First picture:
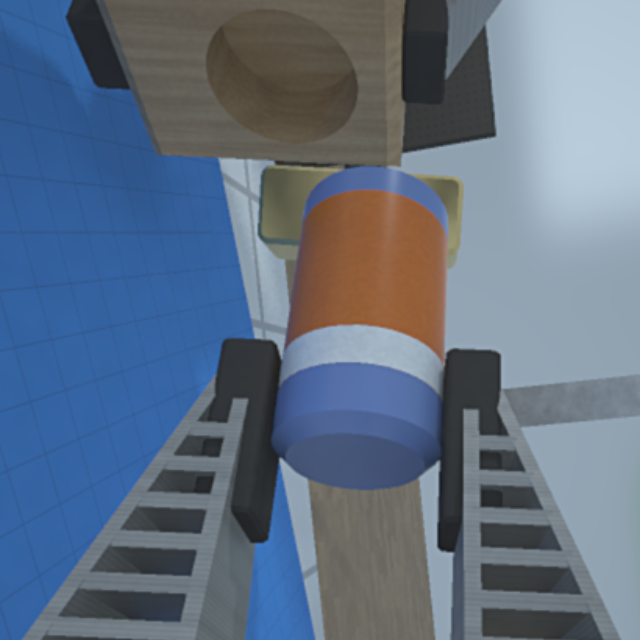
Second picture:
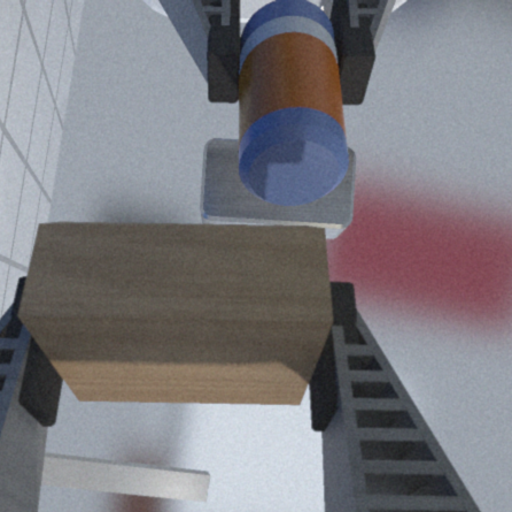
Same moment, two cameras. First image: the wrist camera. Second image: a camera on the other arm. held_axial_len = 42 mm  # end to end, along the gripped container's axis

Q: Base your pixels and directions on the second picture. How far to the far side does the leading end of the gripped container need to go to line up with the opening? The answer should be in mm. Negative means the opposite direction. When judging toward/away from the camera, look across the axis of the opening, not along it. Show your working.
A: The second picture: leading end at (293, 175), opening at (208, 278)
The first picture: leading end at (377, 212), opening at (283, 82)
Let g be the gap along the axis, d the offset away from the second picture's camera, and s the offset to the right in the second picture
s ≈ 16.4 mm
In the second picture it looks 20.6 mm out along the axis: 0.84 g - 0.54 d + 0.05 s = 20.6
In the first picture it looks 13.5 mm out along the axis: 0.63 g - 0.75 d - 0.18 s = 13.5
Solving: g = 20.5 mm, d = -4.7 mm
So: 4.7

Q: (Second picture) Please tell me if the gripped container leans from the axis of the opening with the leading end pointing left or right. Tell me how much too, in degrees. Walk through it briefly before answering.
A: Leading end at (293, 175)
30 mm back along its center line: (287, 74)
If it were straight, that would be at (287, 74)
The difference has a component of 0.0 px right
At about 4.52 px/mm, that's 0.0 / 4.52 = 0.0 mm
Its rear end leans asin(0.0 / 30) = 0° that way
So: 0°
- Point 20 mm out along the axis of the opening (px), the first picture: (266, 176)
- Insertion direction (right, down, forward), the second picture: [-0.02, 0.89, -0.45]
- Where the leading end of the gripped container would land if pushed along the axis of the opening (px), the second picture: (298, 262)
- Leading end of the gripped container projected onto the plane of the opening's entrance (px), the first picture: (385, 116)
